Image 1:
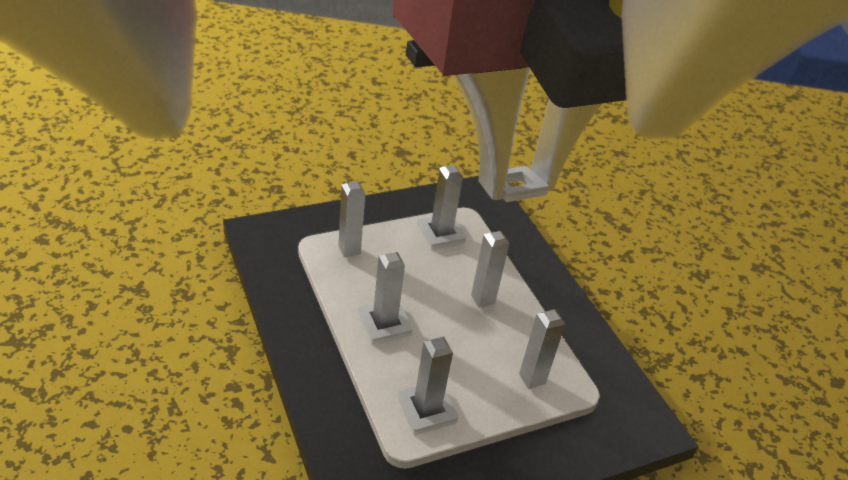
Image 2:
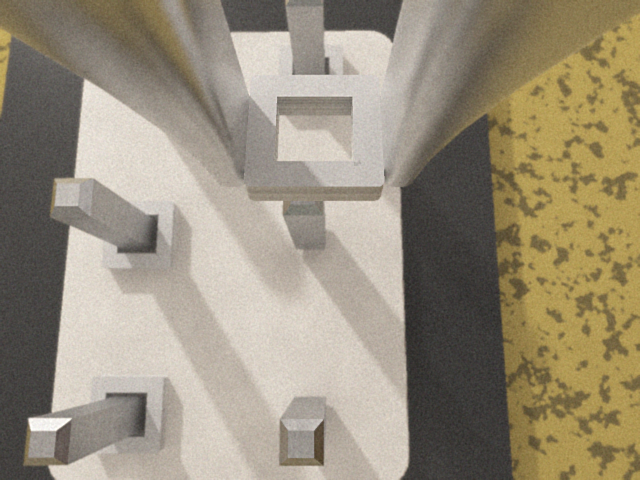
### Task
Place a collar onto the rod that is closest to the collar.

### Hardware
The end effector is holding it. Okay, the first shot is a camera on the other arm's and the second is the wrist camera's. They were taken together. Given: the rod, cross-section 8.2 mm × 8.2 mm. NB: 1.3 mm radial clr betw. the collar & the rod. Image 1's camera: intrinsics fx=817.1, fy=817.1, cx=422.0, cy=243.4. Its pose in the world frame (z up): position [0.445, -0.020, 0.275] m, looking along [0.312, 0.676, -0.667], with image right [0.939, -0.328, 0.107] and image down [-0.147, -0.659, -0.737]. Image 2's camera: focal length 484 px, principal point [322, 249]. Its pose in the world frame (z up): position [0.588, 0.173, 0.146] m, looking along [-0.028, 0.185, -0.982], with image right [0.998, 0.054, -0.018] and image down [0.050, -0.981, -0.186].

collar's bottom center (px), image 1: [515, 188]
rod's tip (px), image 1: [497, 235]
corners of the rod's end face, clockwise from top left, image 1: [489, 233], [499, 231], [504, 238], [494, 240]
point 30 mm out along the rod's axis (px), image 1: [510, 178]
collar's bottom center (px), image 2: [314, 145]
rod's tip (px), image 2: [302, 193]
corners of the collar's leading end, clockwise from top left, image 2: [254, 94], [375, 94], [381, 201], [247, 201]
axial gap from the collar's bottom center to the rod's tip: 24.9 mm
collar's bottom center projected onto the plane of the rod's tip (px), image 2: [319, 195]
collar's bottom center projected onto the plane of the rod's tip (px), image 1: [504, 235]
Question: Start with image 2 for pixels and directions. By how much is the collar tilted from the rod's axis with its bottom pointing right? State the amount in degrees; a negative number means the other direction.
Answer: -3
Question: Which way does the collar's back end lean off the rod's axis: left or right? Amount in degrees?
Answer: 3° right
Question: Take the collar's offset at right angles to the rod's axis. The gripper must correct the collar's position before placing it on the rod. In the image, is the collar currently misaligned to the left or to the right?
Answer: To the right
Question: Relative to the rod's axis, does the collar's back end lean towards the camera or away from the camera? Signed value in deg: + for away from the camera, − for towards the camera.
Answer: 11
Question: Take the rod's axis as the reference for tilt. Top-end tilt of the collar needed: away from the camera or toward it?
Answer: The top end needs tilting 11° toward the camera.
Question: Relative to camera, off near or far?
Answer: Near
